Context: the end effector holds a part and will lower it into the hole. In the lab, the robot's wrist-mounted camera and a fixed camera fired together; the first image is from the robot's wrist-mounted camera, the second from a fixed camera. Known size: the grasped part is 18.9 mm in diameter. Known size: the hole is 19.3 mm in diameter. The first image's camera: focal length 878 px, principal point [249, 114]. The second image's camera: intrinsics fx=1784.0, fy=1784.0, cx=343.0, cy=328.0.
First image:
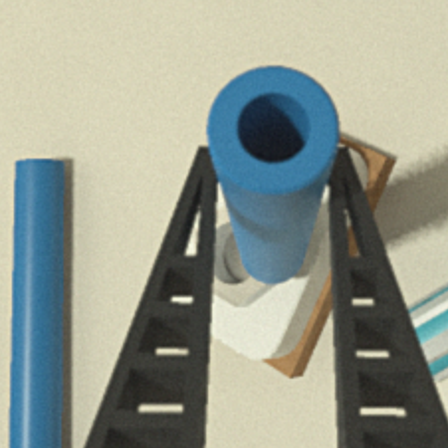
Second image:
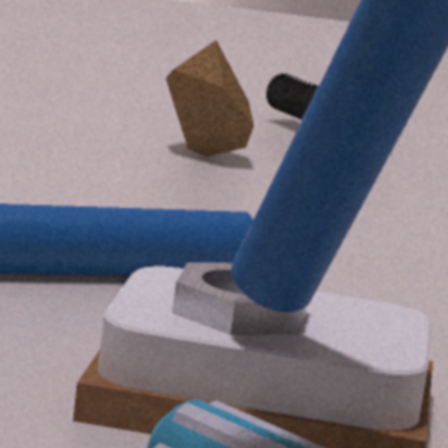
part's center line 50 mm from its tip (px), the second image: [362, 105]
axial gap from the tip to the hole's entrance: 6 mm
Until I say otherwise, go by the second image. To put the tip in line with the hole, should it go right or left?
left
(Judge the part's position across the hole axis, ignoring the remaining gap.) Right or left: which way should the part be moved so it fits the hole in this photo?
left
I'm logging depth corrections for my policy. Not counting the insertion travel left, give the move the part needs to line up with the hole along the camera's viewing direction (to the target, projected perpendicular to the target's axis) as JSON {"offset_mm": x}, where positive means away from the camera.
{"offset_mm": 16}
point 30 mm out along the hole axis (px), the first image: [178, 248]
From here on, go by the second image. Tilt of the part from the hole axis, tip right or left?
left
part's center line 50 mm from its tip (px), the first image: [272, 225]
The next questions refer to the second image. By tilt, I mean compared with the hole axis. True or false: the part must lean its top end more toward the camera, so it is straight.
False
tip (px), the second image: [272, 280]
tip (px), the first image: [272, 251]
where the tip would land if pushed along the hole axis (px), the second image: [268, 306]
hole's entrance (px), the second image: [244, 282]
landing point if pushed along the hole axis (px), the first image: [282, 252]
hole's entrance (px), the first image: [232, 252]
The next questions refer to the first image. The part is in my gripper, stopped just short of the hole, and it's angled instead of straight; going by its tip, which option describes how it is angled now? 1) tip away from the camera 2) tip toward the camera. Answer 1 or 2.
1
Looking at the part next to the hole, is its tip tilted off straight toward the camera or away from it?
Its tip is tilted off away from the camera.
